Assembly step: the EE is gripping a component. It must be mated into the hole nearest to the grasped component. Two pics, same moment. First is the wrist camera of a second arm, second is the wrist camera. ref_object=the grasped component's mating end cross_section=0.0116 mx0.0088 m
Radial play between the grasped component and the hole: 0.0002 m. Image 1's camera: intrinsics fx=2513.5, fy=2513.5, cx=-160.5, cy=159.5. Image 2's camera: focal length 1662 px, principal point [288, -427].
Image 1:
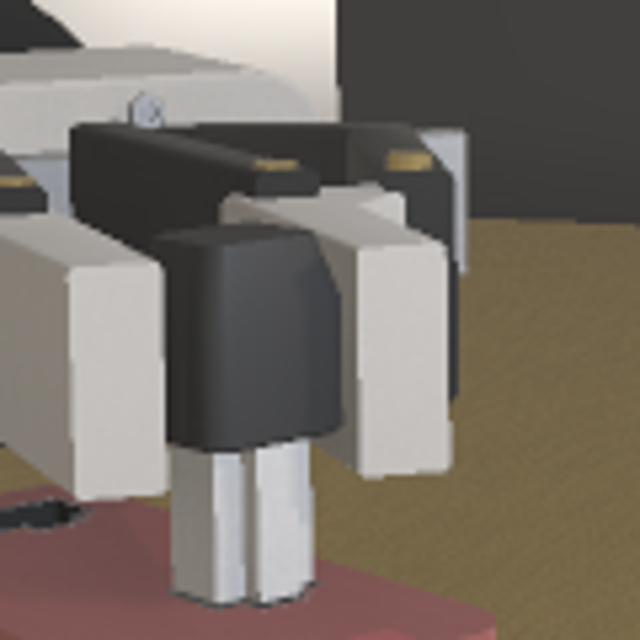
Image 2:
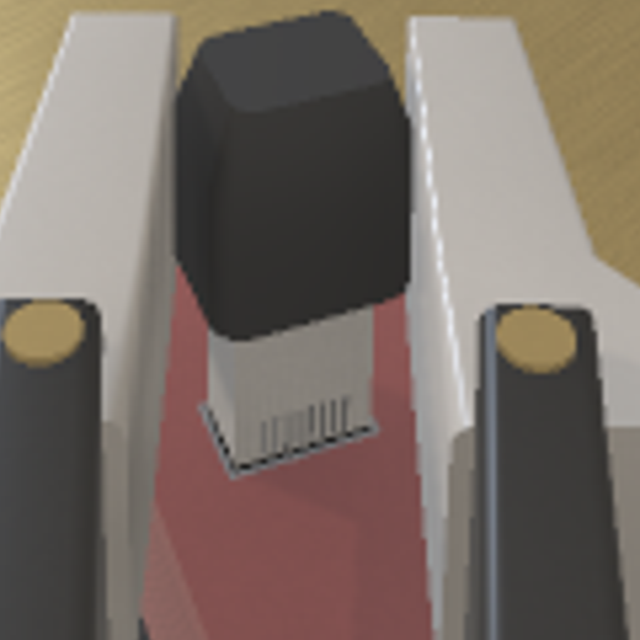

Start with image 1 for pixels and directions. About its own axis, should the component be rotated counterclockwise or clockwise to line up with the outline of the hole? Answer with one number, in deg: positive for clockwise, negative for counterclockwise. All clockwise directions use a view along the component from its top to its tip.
0
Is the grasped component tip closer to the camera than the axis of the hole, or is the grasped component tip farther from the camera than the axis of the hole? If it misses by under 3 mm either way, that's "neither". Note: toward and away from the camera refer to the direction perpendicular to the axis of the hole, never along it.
neither
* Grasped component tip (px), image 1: [242, 587]
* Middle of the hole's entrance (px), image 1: [243, 588]
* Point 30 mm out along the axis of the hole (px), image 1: [235, 276]
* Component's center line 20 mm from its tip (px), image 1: [237, 380]
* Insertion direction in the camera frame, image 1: [0.04, 0.99, 0.11]
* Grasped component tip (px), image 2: [289, 417]
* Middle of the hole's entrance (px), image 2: [288, 418]
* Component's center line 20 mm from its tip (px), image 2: [291, 213]
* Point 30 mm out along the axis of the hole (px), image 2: [292, 105]
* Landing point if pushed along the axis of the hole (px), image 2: [288, 419]
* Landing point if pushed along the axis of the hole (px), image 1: [242, 588]
